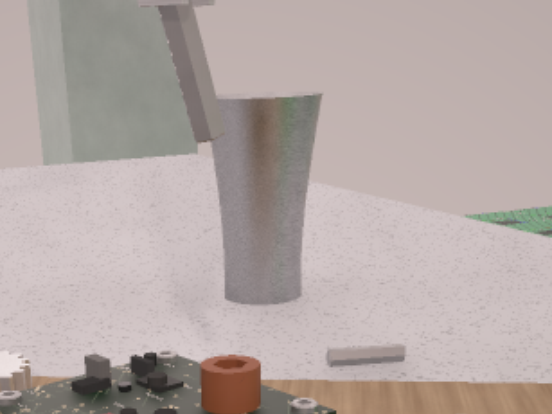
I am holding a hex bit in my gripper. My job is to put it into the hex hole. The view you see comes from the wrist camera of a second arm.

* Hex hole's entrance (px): [230, 363]
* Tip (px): [210, 136]
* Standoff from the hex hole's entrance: 51 mm
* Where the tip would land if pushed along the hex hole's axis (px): [215, 359]
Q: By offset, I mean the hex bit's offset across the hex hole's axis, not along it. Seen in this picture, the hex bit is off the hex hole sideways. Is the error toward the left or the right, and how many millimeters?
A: Toward the left, 4 mm
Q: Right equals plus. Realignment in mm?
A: 4 mm
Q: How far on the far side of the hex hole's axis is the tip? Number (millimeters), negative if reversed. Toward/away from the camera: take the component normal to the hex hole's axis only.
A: +4
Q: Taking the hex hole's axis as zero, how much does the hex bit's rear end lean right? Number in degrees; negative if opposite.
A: -14.2
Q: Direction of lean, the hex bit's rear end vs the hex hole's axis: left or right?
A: Left
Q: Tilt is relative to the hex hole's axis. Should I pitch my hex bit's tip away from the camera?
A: No.
